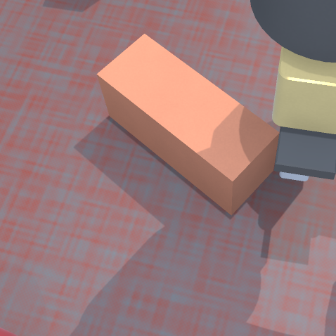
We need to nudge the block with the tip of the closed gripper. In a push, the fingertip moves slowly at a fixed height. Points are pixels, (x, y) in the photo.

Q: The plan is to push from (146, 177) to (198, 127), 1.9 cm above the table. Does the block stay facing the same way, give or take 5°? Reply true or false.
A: false
